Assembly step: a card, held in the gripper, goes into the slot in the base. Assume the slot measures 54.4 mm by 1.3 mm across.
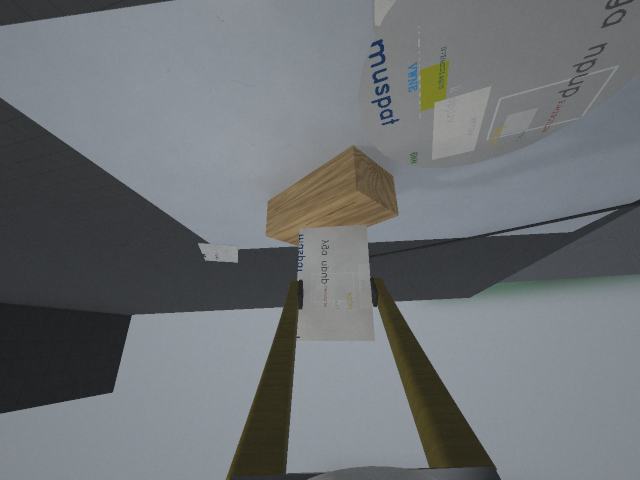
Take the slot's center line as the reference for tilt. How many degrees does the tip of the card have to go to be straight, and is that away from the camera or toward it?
2°, toward the camera
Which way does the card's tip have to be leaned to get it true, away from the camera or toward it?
Toward
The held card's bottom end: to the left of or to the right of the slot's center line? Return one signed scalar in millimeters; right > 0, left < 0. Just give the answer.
3
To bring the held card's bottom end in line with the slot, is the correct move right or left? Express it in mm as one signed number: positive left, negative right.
3
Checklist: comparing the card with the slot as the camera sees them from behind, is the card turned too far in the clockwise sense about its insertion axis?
Yes
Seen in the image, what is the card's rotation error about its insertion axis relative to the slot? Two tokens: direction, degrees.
clockwise 37
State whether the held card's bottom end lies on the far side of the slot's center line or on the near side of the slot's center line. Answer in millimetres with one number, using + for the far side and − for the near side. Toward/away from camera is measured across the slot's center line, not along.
4
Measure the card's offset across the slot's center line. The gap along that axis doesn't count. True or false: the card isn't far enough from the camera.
False
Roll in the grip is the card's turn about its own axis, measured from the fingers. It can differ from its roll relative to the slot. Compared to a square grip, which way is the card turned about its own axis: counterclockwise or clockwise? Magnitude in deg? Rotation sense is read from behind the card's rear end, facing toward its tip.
8° counterclockwise
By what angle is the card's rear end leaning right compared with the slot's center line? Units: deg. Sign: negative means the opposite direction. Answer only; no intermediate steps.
-1
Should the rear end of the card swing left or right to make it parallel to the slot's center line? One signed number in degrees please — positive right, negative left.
1
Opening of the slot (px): (328, 214)
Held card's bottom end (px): (332, 226)
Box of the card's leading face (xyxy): [301, 224, 364, 228]
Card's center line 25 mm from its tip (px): (332, 255)
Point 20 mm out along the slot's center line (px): (329, 237)
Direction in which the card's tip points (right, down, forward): [0.01, -0.91, 0.40]
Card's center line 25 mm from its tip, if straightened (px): (333, 256)
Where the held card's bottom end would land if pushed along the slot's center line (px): (332, 216)
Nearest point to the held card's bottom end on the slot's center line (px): (328, 224)
